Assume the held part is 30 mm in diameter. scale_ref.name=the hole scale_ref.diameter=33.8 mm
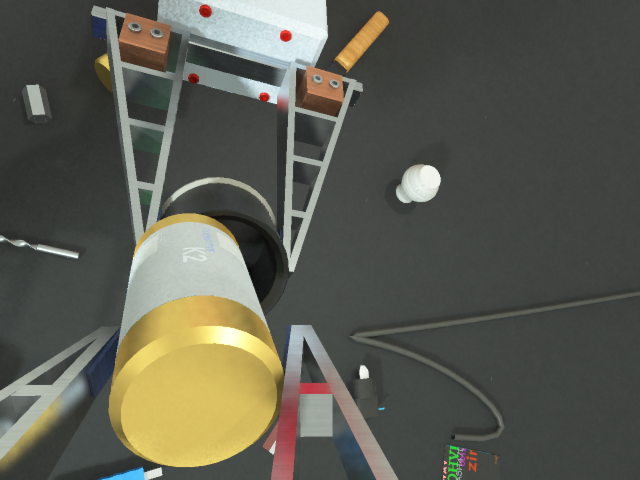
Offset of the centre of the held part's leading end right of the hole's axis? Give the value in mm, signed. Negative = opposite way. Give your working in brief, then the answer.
Leading end at x=188, y=259, hole at x=222, y=274
Gap along the axis ≈ 0.8 mm
Pushed straight in, it lands at x=188, y=258
Its miss has a component of 33.3 px left
Scale that way ≈ 3.45 px/mm
Offset = 33.3 / 3.45 = 9.7 mm
=> -9.7
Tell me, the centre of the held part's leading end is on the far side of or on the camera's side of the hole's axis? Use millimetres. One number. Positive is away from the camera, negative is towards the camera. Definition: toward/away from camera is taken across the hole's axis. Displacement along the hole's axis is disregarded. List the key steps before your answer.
Leading end at x=188, y=259, hole at x=222, y=274
Gap along the axis ≈ 0.8 mm
Pushed straight in, it lands at x=188, y=258
Its miss has a component of 17.7 px towards the camera
Scale that way ≈ 3.05 px/mm
Offset = 17.7 / 3.05 = 5.8 mm
=> -5.8
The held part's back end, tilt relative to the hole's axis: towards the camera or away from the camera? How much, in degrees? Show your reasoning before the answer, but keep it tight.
If it were straight, the held part would be seen about 24° from end-on
It's seen about 24° from end-on
Its back end leans 24 - 24 = 0°
=> 0°
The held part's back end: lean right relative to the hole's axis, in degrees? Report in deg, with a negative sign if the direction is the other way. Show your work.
Leading end at x=188, y=259
50 mm back along its center line: x=198, y=361
If it were straight, that would be at x=185, y=362
The difference has a component of 12.8 px right
At about 5.31 px/mm, that's 12.8 / 5.31 = 2.4 mm
Its back end leans asin(2.4 / 50) = 3° that way, so its leading end points left
=> 3
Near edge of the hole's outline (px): x=220, y=221
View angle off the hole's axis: 26°
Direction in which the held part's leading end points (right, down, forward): [-0.29, -0.36, 0.89]
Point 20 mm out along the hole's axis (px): x=226, y=306
